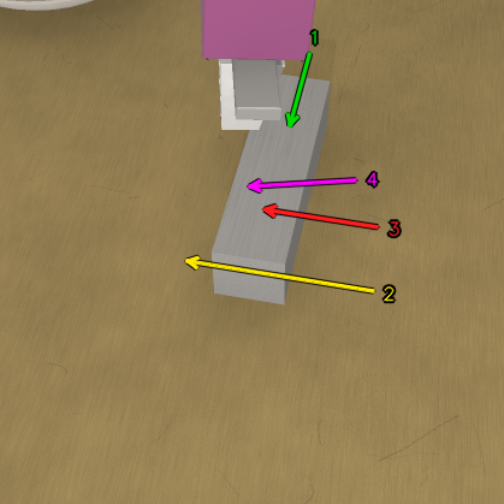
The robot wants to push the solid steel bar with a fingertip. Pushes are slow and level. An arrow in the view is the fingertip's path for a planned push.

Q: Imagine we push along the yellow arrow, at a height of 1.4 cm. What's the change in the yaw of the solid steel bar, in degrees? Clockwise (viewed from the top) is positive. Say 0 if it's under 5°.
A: 39

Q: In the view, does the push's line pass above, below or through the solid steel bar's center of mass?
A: Below it

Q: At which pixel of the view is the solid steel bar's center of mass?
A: [275, 181]
